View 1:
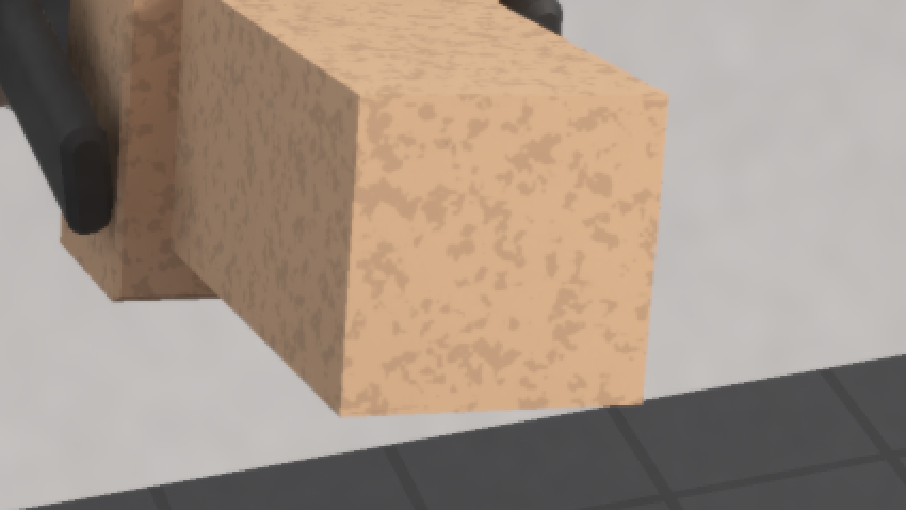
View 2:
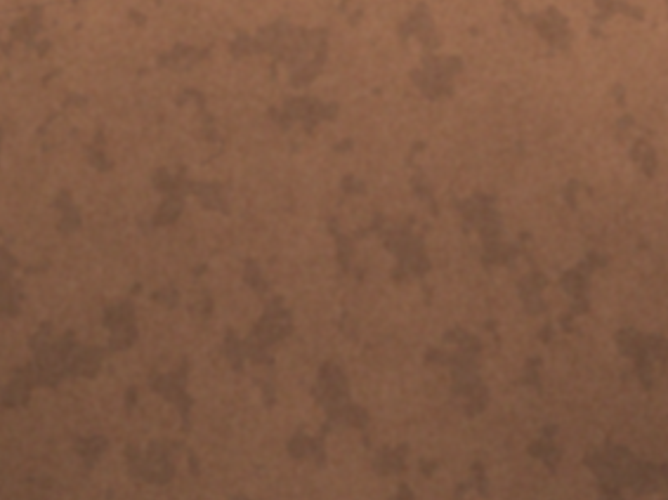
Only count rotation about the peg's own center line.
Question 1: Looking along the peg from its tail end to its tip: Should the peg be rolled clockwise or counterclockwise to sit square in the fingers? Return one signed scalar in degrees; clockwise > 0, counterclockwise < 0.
15
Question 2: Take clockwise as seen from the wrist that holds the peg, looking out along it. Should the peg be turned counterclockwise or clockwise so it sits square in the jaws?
Clockwise
